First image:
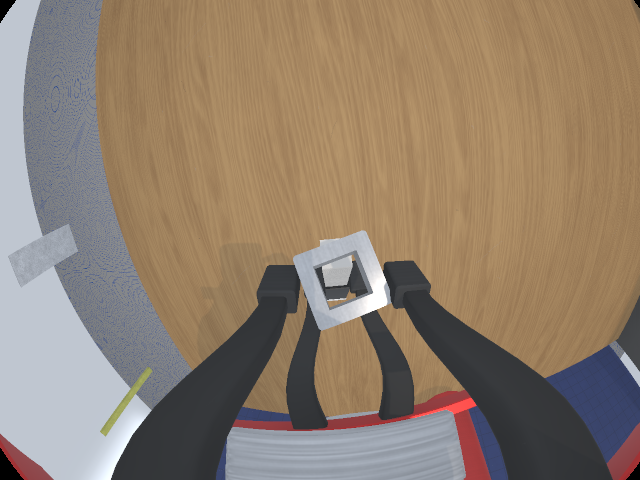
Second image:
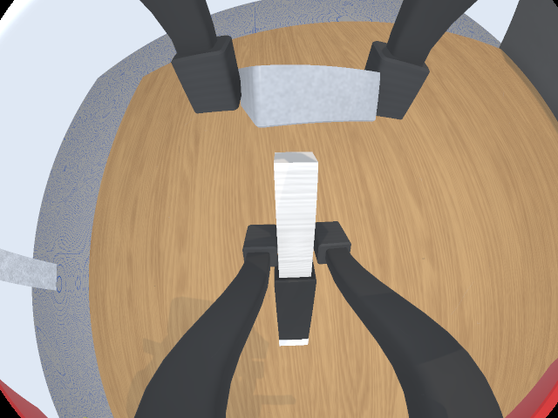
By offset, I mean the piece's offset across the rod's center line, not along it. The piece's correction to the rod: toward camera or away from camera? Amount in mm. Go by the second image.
Away from camera, 13.4 mm.
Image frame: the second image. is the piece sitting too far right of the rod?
yes
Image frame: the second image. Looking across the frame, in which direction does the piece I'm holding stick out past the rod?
To the right.
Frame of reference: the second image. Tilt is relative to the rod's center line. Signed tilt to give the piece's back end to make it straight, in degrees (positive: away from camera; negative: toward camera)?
+9°
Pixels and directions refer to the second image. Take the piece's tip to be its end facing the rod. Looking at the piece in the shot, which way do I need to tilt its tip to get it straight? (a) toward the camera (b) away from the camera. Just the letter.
a
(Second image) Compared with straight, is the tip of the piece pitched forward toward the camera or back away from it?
The tip is pitched back away from the camera.
